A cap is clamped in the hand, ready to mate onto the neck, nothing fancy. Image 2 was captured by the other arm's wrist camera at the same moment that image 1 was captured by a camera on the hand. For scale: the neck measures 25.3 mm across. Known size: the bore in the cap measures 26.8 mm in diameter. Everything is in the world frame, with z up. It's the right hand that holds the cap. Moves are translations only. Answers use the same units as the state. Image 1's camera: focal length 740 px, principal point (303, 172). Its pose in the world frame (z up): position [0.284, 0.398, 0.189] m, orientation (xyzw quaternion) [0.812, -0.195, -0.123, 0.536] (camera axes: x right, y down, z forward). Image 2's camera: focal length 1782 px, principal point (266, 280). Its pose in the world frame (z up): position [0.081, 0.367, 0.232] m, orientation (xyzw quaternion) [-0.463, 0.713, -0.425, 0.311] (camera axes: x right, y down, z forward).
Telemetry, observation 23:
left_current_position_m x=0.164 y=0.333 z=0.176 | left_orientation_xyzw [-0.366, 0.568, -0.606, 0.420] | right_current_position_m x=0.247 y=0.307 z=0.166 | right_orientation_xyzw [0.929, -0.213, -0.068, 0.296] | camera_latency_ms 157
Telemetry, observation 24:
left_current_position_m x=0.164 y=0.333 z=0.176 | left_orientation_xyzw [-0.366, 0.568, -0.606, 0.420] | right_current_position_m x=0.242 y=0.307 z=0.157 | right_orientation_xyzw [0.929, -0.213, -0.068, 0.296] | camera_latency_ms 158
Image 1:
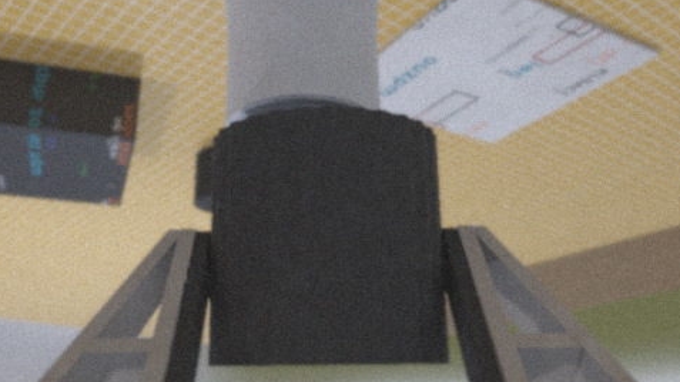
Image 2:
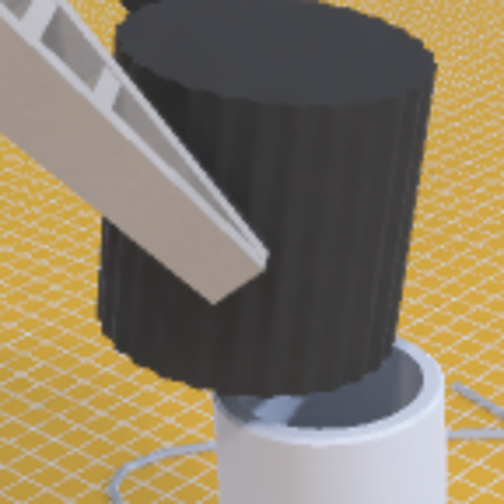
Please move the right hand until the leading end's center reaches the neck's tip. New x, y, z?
x=0.235 y=0.300 z=0.151
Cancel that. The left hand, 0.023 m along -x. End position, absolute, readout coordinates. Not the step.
x=0.141 y=0.333 z=0.176
